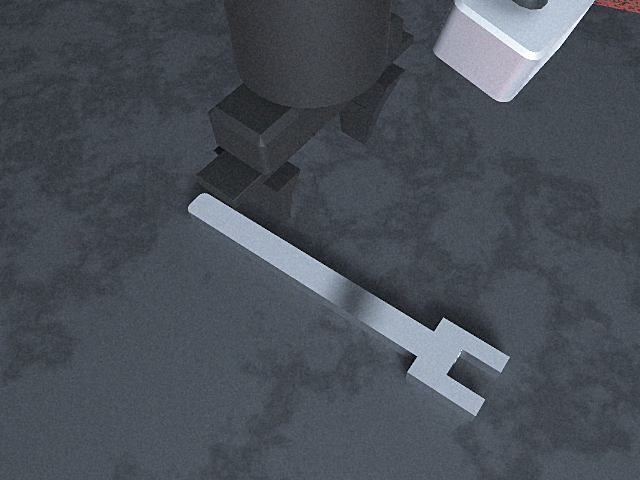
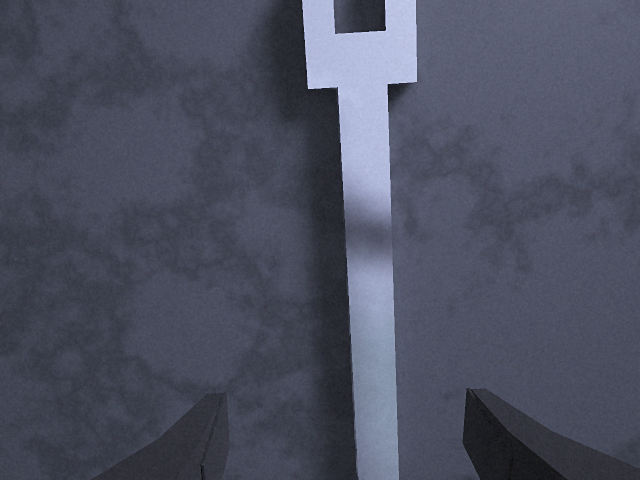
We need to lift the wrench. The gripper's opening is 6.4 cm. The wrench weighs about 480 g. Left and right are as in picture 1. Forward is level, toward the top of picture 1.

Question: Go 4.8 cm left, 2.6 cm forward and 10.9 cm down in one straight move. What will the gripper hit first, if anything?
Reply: The table
